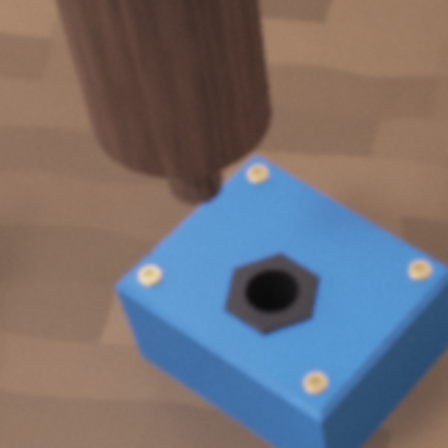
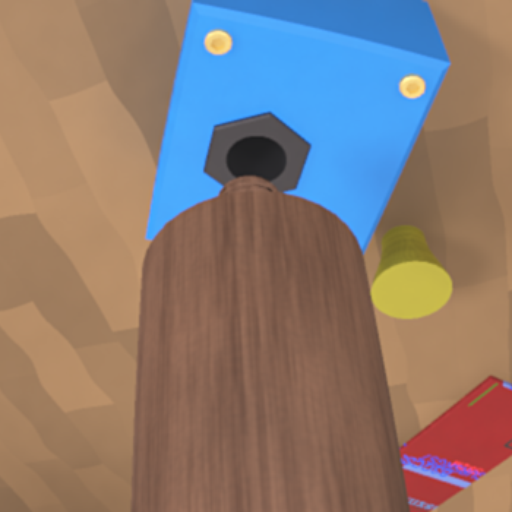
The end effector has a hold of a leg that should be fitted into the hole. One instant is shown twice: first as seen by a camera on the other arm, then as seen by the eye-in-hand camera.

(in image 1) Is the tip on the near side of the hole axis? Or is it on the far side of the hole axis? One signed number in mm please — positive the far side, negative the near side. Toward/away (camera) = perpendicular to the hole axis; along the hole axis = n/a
6.2

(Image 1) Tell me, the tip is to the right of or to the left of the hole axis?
Left

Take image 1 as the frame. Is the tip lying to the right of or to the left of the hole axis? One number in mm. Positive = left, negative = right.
9.8

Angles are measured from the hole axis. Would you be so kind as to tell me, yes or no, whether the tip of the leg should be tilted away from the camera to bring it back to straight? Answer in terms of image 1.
Yes
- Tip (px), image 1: (197, 187)
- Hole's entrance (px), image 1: (271, 290)
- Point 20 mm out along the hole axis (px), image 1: (259, 225)
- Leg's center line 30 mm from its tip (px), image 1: (169, 49)
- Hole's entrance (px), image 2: (256, 160)
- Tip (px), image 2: (248, 200)
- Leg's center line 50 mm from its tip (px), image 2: (267, 488)
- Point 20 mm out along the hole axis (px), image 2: (255, 231)
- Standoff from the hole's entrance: 26.0 mm
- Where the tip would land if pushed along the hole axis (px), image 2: (251, 108)
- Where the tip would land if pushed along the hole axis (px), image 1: (219, 276)

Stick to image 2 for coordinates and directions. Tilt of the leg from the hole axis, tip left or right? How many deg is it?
Left, 3.3°

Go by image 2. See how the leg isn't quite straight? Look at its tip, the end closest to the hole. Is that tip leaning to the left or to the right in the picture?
Left
